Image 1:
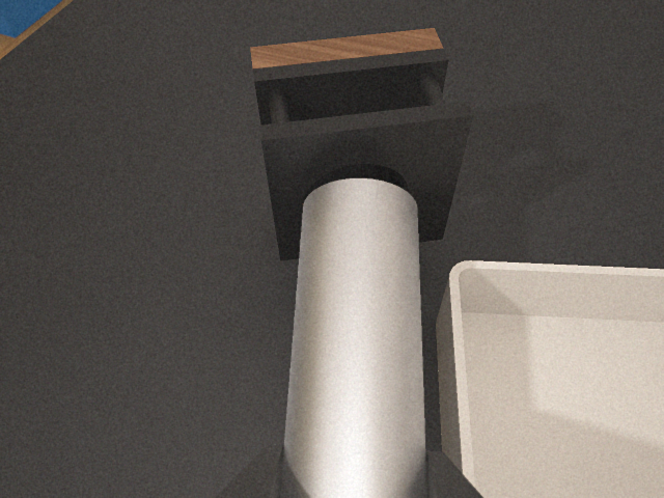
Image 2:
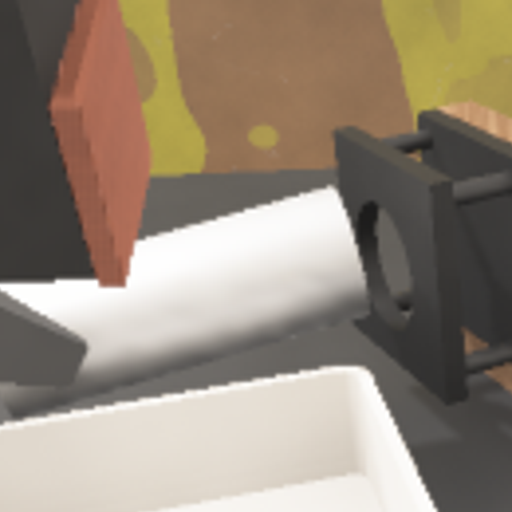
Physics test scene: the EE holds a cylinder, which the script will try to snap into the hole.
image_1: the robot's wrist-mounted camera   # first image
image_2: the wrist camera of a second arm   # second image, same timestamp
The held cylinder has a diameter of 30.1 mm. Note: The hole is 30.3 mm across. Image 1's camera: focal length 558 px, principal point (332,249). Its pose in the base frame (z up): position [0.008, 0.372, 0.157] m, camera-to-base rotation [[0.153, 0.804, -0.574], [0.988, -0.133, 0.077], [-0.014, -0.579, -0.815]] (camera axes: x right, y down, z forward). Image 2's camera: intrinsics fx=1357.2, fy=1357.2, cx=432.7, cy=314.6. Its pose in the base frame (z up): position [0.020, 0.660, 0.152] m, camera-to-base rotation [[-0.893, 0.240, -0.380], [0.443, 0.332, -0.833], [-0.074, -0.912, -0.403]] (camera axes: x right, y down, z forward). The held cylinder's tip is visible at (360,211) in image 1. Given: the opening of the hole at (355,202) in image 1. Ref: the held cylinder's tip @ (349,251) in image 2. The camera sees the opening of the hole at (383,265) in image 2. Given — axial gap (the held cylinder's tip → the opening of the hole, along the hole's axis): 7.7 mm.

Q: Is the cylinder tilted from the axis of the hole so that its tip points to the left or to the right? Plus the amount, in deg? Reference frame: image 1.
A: Right, 12°
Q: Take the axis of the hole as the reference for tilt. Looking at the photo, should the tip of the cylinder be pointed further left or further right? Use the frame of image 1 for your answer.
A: It should be pointed further left.
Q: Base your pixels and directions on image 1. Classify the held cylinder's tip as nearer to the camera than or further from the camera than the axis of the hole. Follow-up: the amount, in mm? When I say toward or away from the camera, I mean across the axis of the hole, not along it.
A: Nearer, 5 mm
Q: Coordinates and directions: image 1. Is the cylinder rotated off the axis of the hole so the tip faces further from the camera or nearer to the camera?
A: Nearer
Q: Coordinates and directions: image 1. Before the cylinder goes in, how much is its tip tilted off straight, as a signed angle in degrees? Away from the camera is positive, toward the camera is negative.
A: -5°
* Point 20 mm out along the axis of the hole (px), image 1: (369,260)
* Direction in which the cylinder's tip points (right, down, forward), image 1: [0.04, -0.88, 0.47]
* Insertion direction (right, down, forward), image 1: [-0.15, -0.80, 0.57]
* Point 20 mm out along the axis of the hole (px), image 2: (302,286)
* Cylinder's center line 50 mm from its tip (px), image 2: (132,314)
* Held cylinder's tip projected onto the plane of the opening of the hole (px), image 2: (380,243)
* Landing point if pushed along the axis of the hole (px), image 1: (354,189)
